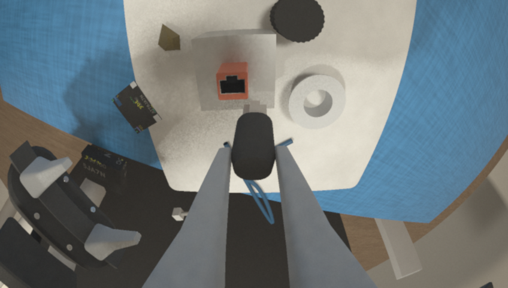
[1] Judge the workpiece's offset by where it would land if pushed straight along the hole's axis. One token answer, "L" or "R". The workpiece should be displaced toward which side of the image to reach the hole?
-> L

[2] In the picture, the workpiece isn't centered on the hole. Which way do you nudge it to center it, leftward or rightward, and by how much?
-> Leftward, 12.4 mm

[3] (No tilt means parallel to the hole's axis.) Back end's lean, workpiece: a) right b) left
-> b

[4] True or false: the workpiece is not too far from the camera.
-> False

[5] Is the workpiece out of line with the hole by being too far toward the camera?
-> No

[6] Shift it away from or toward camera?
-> Toward
